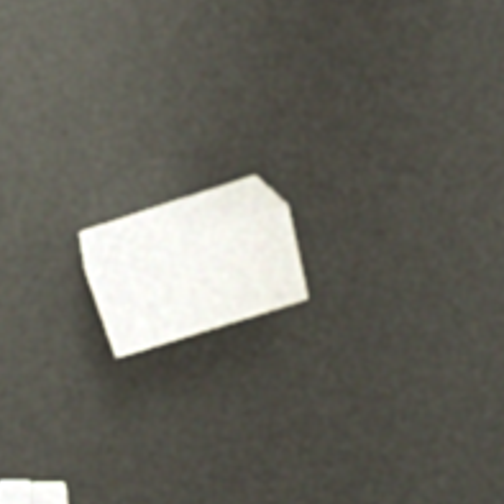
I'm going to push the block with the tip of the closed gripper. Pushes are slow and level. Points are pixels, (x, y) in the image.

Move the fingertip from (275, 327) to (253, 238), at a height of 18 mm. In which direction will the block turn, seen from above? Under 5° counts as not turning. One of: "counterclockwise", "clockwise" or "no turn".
counterclockwise
